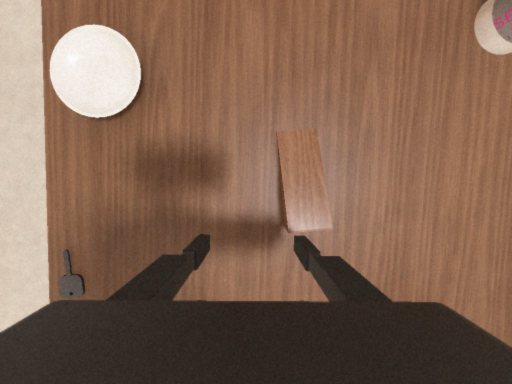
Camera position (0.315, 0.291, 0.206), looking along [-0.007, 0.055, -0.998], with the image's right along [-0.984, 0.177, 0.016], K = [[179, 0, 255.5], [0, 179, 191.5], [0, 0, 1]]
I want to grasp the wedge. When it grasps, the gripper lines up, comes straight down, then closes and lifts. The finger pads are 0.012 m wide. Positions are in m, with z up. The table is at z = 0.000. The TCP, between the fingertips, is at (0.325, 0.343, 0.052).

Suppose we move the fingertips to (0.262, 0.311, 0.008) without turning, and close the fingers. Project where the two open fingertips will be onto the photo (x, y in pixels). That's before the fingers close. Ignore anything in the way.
(270, 191) and (335, 192)

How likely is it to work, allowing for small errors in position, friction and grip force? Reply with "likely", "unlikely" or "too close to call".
likely

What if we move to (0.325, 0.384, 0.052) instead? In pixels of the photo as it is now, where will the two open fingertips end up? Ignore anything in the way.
(219, 287) and (301, 288)

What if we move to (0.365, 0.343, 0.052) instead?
(164, 250) and (248, 251)

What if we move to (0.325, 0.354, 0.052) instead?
(212, 254) and (295, 255)

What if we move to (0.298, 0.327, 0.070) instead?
(235, 223) and (329, 225)
